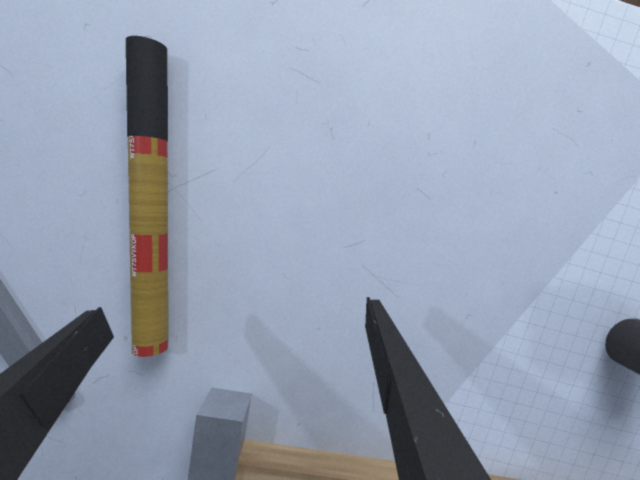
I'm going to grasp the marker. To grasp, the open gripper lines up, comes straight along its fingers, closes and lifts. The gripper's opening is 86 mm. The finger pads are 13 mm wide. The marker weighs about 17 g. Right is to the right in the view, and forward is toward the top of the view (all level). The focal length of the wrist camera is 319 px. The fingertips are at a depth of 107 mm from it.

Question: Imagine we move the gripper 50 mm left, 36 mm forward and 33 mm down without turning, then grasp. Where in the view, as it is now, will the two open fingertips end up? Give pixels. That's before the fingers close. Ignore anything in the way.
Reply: [31, 210] and [236, 202]

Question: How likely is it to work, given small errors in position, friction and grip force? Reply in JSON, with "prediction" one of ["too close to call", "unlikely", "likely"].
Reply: {"prediction": "unlikely"}

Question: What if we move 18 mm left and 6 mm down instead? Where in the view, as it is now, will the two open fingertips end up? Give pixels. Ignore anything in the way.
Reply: [68, 316] and [313, 306]

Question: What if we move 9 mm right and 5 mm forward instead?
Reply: [133, 306] and [391, 296]

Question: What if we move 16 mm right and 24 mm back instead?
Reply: [160, 387] and [410, 377]

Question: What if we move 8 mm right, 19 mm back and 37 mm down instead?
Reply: [182, 330] and [370, 322]

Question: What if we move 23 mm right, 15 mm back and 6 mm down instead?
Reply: [187, 355] and [425, 346]

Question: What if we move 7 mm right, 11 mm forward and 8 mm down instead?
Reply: [139, 282] and [381, 273]
